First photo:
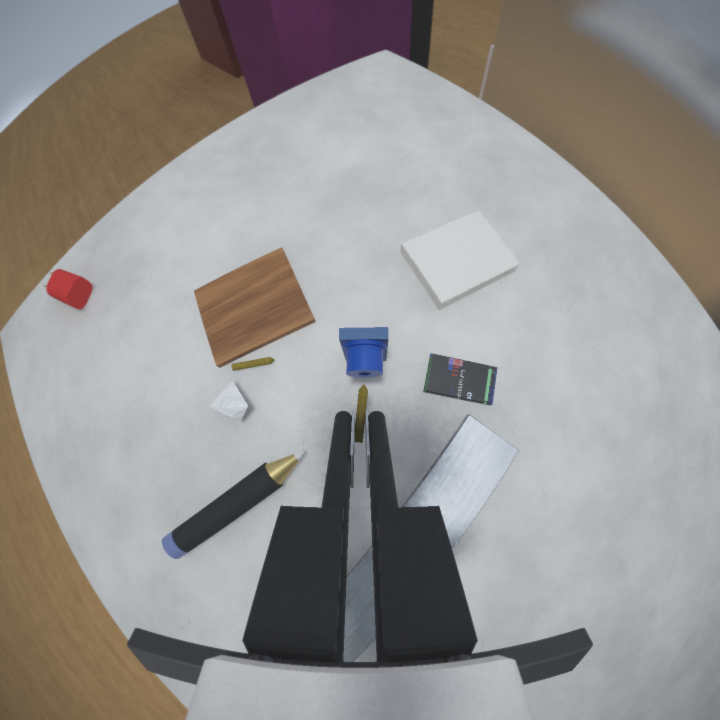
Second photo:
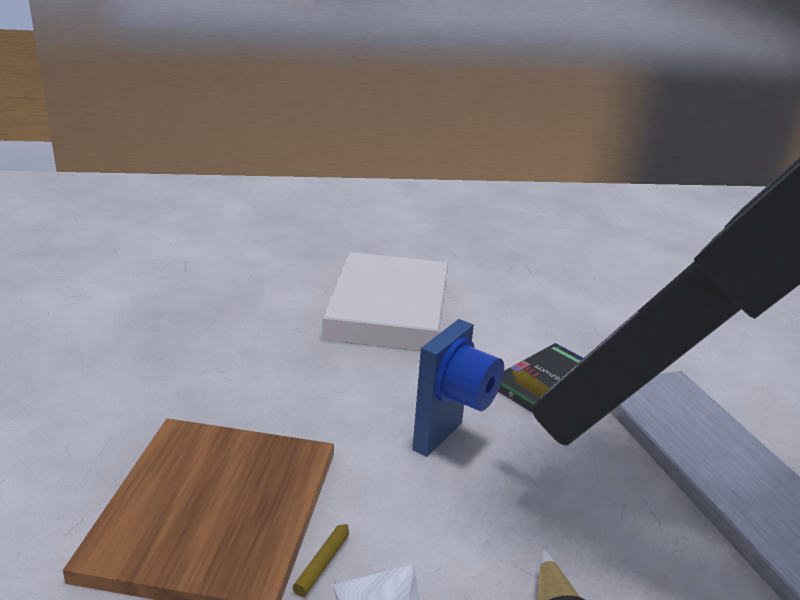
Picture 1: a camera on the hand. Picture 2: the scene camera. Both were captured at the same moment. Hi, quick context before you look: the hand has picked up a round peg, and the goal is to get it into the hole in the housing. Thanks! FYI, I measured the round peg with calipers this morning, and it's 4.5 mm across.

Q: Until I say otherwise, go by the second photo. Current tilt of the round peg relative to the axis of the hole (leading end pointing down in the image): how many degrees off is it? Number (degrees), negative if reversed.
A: -10.8
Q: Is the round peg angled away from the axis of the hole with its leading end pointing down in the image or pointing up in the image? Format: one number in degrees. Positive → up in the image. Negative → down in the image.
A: 10.8
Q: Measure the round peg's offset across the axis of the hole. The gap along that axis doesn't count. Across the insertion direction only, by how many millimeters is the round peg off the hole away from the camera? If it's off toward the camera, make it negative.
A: -4.9 mm
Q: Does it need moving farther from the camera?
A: Yes.
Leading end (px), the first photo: (363, 384)
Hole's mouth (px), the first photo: (364, 374)
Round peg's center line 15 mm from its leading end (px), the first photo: (360, 416)
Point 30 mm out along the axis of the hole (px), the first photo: (364, 434)
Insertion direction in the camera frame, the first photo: [0.00, -0.97, 0.26]
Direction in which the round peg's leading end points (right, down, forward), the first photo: [0.10, -0.99, 0.10]
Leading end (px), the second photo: (512, 371)
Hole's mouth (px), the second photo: (490, 385)
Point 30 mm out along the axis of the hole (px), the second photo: (576, 420)
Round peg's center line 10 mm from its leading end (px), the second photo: (538, 388)
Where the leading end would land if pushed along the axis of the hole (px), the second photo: (493, 364)
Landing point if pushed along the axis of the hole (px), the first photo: (363, 370)
